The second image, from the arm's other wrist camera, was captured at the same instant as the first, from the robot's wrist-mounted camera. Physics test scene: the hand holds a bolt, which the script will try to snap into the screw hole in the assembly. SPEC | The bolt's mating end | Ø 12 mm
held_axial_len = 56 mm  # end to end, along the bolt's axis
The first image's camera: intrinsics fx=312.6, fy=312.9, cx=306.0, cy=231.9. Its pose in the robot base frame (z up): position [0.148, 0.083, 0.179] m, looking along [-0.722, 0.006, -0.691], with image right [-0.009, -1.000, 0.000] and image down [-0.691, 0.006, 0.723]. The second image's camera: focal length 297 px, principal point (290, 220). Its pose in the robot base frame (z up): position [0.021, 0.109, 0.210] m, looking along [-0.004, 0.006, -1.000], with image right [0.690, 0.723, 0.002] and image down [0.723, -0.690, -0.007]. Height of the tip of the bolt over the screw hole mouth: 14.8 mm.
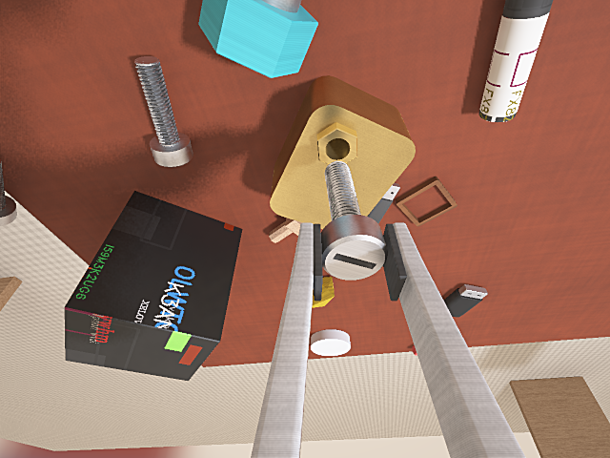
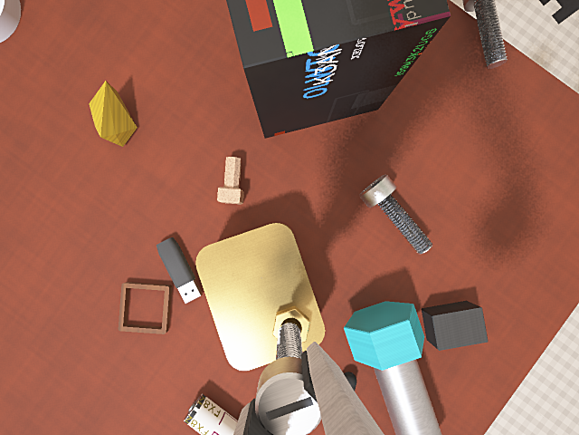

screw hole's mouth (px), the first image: (337, 149)
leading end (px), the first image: (337, 171)
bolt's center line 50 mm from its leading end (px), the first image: (352, 248)
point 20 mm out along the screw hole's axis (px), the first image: (340, 173)
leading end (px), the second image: (289, 333)
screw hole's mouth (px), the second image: (291, 328)
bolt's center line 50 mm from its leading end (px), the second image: (289, 396)
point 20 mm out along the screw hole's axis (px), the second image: (291, 342)
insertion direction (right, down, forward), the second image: [0.00, 0.01, 1.00]
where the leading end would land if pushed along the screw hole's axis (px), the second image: (289, 323)
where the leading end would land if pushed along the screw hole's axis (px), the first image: (335, 154)
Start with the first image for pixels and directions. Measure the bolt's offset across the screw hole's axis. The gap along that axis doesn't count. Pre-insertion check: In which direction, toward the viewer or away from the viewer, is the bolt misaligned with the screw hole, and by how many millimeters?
Away from the viewer, 2.4 mm
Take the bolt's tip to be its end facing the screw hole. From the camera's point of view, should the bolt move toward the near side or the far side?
Toward the near side.
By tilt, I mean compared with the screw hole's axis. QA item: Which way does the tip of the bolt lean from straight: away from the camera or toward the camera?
The tip leans 2° away from the camera.
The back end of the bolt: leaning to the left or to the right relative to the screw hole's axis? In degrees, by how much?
right, 3 degrees
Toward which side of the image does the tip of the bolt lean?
Left
